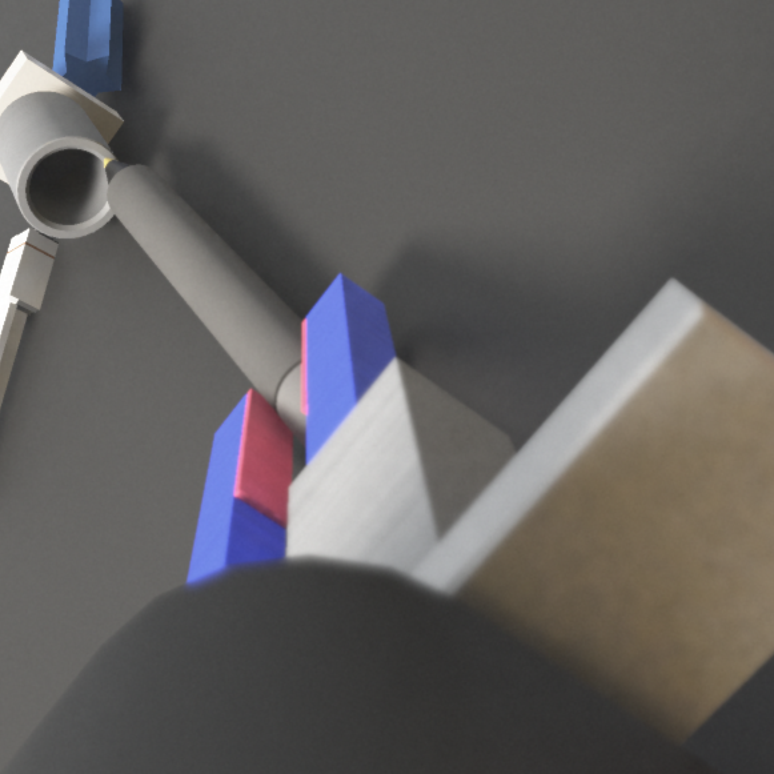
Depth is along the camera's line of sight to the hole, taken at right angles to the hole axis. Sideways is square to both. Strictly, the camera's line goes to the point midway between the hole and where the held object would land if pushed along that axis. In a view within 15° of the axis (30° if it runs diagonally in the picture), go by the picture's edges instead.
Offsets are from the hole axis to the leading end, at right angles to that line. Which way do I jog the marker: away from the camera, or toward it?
away
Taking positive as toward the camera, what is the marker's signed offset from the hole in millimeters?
+2.9 mm
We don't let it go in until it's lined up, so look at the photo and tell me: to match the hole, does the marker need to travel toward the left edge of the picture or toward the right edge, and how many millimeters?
Toward the left edge, 12.1 mm
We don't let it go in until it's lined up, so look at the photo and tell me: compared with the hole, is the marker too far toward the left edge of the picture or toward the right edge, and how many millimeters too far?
Toward the right edge, 12.1 mm
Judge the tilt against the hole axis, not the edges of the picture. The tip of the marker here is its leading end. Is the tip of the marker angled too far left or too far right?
Too far left
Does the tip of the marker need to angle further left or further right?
Further right
